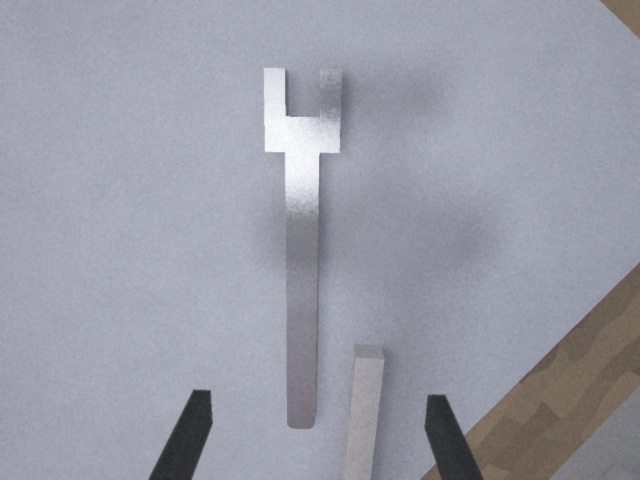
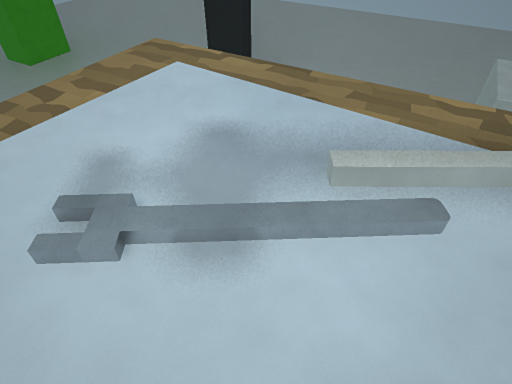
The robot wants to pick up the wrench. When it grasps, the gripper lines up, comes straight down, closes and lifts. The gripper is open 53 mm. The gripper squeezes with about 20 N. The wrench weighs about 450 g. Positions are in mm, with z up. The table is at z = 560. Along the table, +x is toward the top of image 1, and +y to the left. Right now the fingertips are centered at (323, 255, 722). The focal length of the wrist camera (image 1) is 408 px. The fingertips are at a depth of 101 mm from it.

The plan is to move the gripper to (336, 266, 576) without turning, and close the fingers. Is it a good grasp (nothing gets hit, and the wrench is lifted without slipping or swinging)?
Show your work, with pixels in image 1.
Open fingertips: (258, 224) and (348, 226)
Their height above the table: 16 mm
Way in: clear.
Between the pads: nothing. They close 5 mm short of it.
Answer: No
